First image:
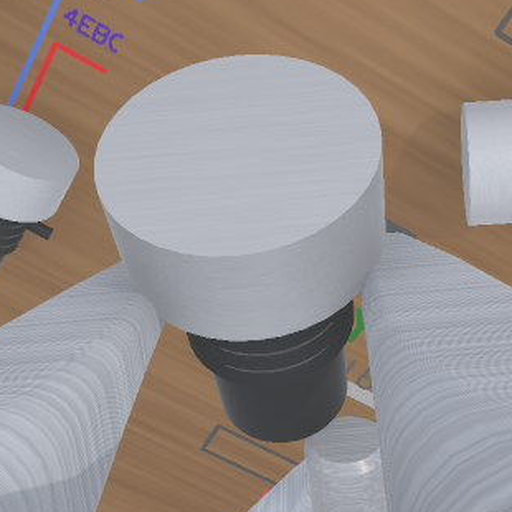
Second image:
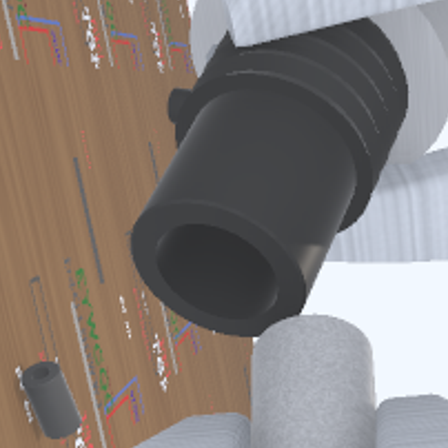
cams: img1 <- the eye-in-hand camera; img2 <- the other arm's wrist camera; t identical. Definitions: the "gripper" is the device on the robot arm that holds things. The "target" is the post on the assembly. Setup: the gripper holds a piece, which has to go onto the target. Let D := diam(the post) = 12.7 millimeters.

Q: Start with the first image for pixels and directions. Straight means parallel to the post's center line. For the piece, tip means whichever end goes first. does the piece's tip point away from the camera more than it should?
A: yes

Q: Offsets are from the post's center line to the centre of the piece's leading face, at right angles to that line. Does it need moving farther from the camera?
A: No.

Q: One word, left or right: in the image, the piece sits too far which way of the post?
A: left

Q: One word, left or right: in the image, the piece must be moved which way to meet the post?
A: right
